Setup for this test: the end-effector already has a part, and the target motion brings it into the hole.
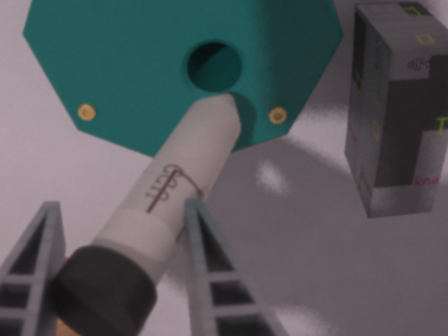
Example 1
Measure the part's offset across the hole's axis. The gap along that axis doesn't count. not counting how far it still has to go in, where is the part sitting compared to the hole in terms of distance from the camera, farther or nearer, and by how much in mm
farther, 4.1 mm
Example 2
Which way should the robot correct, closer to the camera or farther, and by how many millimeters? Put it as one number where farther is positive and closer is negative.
-4.1 mm
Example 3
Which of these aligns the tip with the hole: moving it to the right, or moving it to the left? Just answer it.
left
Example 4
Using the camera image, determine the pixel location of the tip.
(227, 99)
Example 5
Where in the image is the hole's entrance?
(214, 70)
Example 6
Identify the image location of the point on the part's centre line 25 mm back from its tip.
(192, 157)
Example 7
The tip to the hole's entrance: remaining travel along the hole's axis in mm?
8.0 mm
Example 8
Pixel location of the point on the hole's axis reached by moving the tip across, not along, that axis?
(215, 85)
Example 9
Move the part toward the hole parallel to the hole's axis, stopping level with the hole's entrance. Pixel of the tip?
(226, 84)
